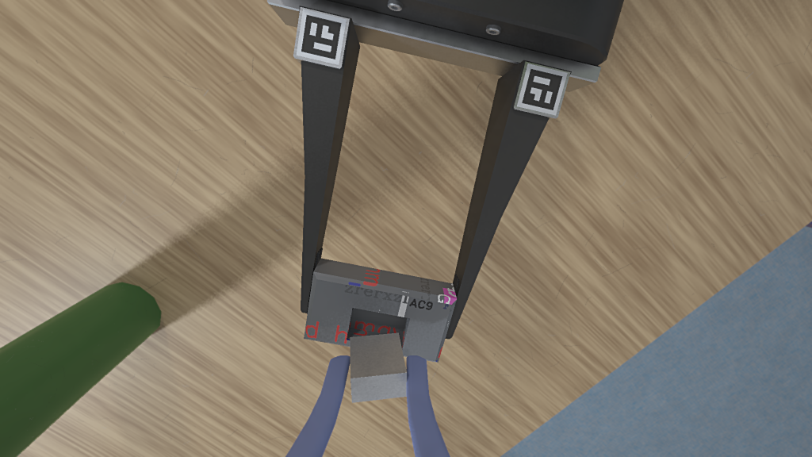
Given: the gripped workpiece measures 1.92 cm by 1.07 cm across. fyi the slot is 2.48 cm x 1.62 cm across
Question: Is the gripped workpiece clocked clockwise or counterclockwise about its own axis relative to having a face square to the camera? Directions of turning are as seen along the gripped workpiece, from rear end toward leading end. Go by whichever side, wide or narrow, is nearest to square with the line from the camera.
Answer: Clockwise
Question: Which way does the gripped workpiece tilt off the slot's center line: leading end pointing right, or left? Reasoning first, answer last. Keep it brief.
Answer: Leading end at (374, 346)
20 mm back along its center line: (378, 383)
If it were straight, that would be at (370, 382)
The difference has a component of 8.5 px right
At about 2.87 px/mm, that's 8.5 / 2.87 = 3.0 mm
Its rear end leans asin(3.0 / 20) = 9° that way, so its leading end points left
Final answer: Left
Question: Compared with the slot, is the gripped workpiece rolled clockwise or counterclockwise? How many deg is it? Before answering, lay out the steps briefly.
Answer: Across its leading end, its midline runs from (350, 348) to (398, 343)
Matched to the slot, that would run from (351, 344) to (398, 347)
So it's rolled about 12° counterclockwise
Final answer: Counterclockwise, 12 deg
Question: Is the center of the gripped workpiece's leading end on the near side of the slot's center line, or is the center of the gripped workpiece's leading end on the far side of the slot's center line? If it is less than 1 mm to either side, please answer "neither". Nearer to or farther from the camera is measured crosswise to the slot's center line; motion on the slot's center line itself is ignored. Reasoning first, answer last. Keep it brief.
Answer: Leading end at (374, 346), slot at (377, 329)
Gap along the axis ≈ 10.7 mm
Pushed straight in, it lands at (376, 330)
Its miss has a component of 1.1 px to the far side
Scale that way ≈ 2.0 px/mm
Offset = 1.1 / 2.0 = 0.6 mm
Final answer: neither
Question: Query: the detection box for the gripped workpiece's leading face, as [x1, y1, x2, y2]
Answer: [350, 332, 398, 359]
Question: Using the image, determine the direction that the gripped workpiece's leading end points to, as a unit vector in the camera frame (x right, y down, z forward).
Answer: [-0.15, -0.35, 0.92]
